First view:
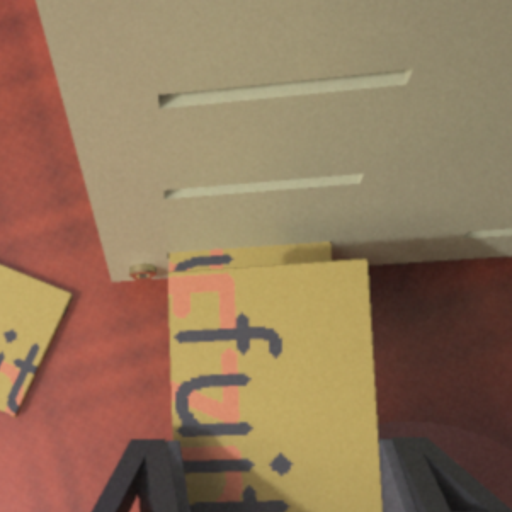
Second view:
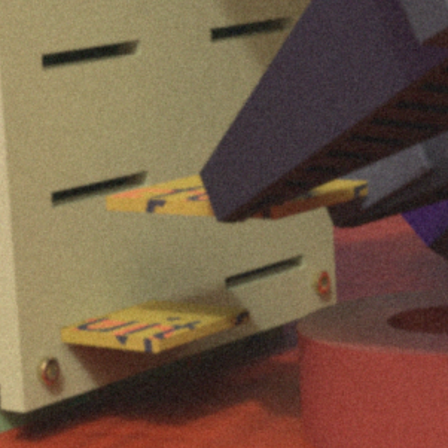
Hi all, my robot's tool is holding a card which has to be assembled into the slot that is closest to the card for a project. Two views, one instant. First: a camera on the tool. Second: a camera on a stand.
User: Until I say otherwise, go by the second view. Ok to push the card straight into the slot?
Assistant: Yes. It's lined up and straight, so slide it straight in.
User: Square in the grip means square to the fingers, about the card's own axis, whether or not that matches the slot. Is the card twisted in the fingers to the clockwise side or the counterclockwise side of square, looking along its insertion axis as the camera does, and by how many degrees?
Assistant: the counterclockwise side, 11 degrees
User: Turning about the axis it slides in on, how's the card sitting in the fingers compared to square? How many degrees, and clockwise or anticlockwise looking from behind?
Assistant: 11 degrees anticlockwise
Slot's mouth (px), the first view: [261, 186]
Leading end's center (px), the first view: [264, 267]
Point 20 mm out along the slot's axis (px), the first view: [267, 339]
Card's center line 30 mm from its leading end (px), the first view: [275, 506]
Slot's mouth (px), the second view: [101, 188]
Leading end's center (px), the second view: [154, 191]
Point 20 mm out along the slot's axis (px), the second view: [201, 193]
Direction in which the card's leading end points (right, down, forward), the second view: [-0.77, -0.04, 0.64]
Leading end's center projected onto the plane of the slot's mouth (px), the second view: [101, 188]
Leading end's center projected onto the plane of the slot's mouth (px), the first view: [261, 186]
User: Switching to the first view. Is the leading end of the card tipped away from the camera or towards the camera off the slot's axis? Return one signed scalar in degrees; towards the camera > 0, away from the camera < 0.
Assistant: 0
